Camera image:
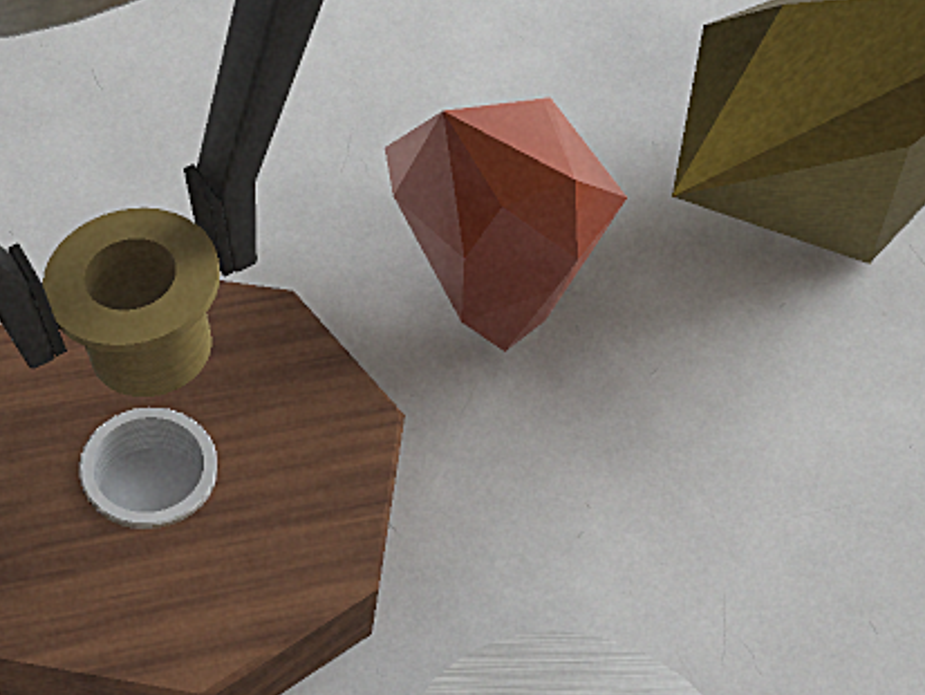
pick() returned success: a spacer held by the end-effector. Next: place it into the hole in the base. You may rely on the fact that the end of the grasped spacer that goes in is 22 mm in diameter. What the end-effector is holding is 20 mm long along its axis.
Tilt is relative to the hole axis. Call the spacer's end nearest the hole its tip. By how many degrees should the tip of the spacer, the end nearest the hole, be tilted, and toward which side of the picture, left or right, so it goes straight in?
5.5° to the left
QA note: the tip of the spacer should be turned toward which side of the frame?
Left
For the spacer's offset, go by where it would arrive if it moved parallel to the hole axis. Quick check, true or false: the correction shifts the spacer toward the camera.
True
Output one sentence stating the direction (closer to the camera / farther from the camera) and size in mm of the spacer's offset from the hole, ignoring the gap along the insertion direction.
The spacer is 1.6 mm farther from the camera.
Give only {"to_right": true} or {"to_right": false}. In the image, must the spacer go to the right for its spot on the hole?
{"to_right": false}
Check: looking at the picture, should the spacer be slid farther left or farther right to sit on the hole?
Farther left
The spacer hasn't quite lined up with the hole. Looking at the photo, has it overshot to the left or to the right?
It has overshot to the right.
